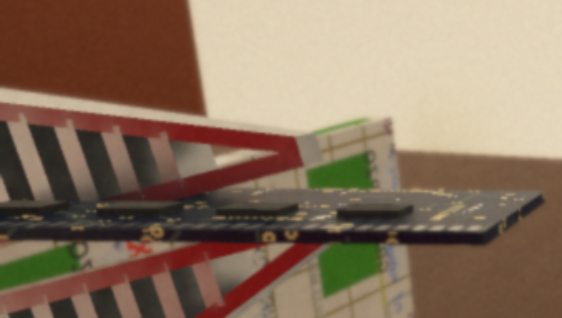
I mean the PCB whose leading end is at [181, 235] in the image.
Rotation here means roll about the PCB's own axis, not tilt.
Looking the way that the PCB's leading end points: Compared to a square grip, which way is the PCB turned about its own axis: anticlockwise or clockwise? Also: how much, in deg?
15° anticlockwise
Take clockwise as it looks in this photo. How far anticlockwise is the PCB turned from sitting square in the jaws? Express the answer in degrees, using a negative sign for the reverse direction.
-15
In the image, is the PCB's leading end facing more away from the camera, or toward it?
Toward
